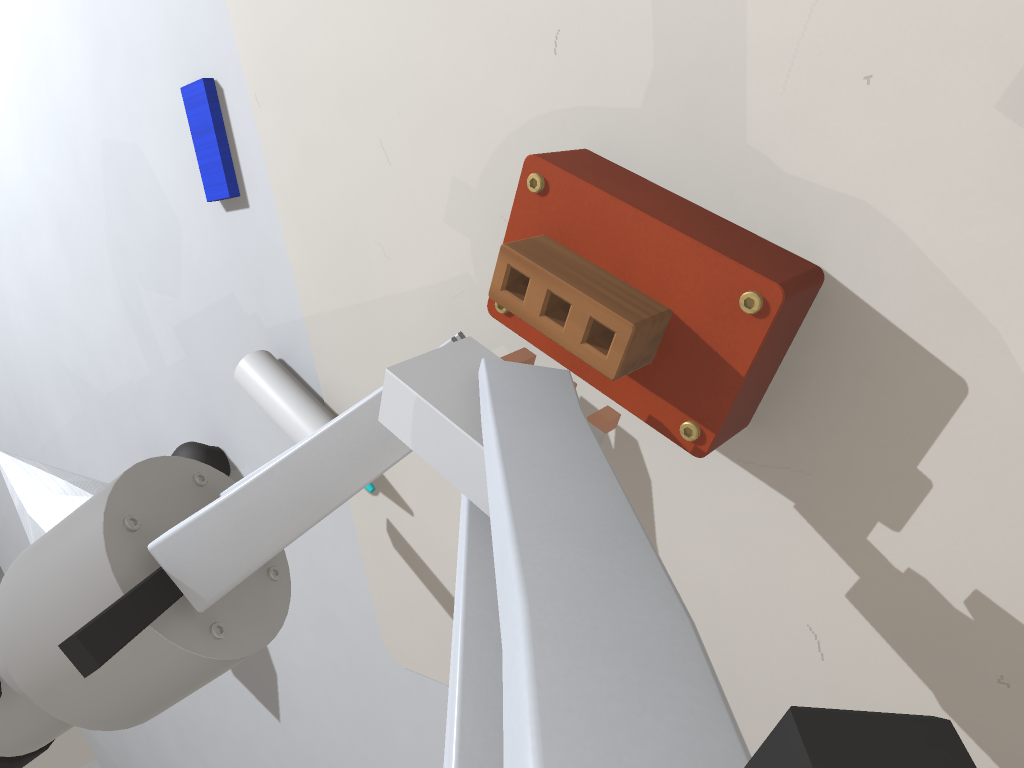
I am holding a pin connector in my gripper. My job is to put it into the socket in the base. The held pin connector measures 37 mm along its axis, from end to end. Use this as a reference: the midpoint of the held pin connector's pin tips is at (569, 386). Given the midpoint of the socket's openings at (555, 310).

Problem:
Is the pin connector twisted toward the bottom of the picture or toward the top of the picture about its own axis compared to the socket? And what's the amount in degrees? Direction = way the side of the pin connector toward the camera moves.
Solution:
0.0°

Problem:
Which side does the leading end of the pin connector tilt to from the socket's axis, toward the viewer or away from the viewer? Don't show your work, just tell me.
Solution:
toward

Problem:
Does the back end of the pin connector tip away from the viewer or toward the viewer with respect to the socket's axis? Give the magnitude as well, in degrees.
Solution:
away, 1.7°

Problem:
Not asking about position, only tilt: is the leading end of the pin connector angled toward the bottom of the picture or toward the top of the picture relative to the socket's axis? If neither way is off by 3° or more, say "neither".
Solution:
neither
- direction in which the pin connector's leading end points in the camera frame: [0.67, -0.31, 0.68]
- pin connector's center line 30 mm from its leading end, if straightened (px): (472, 430)
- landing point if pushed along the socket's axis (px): (573, 383)
